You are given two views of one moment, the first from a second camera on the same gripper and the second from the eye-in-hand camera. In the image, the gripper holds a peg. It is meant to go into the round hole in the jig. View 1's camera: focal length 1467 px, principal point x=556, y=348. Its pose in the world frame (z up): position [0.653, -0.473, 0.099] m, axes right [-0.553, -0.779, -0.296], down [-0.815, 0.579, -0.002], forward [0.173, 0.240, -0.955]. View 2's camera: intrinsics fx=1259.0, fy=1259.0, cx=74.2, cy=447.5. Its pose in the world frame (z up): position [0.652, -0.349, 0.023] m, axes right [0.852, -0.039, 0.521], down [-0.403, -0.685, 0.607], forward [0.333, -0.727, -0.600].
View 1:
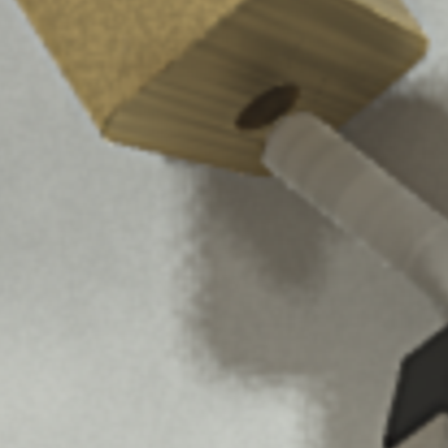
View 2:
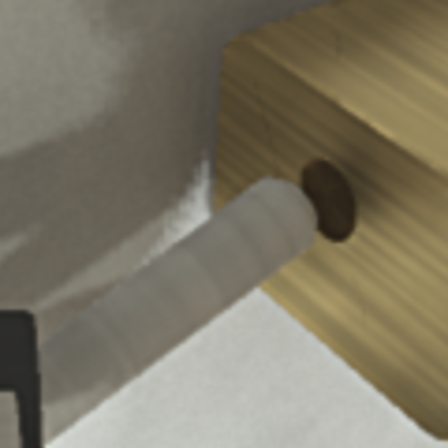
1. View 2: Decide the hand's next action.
Tilt the peg's rear end 13° toward the top of the picture and 11° to the near side, pivoting on its leading end. Shift the peg 1 mm toward the bottom of the picture. Then guide it straight in.
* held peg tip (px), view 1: x=281, y=133
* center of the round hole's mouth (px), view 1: x=268, y=107
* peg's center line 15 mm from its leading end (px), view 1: x=375, y=209
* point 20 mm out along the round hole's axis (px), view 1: x=360, y=246
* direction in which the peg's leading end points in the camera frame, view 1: [-0.75, -0.61, 0.25]
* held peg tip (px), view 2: x=298, y=204
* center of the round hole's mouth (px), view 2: x=327, y=200
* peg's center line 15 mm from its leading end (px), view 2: x=176, y=295
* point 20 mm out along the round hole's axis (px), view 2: x=156, y=274
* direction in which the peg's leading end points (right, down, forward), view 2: [0.79, -0.60, 0.11]
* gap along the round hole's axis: 3 mm
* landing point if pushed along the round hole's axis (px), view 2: x=325, y=192
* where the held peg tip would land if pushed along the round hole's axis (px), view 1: x=266, y=112
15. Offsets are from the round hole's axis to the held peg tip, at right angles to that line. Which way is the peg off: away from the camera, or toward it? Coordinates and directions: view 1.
away
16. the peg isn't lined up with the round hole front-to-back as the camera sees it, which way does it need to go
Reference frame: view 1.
forward, toward the camera
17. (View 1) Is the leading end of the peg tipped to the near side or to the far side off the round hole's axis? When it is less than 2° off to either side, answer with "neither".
far side
